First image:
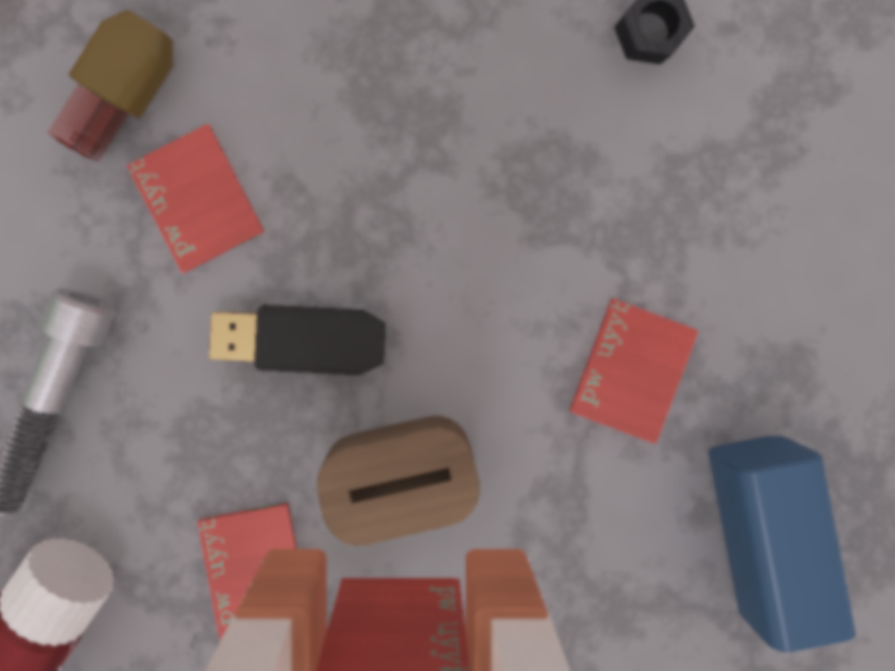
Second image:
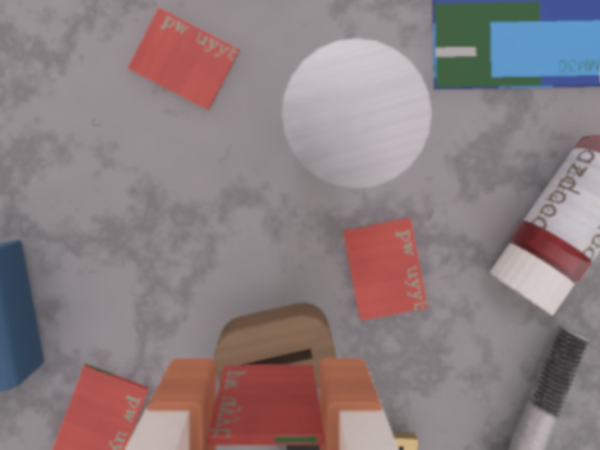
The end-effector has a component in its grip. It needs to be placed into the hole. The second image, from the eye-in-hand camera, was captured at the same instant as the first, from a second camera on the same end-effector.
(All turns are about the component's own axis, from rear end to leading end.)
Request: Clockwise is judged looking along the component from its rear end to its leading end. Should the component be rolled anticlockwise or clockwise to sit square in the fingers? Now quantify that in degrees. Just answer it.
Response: 0 degrees
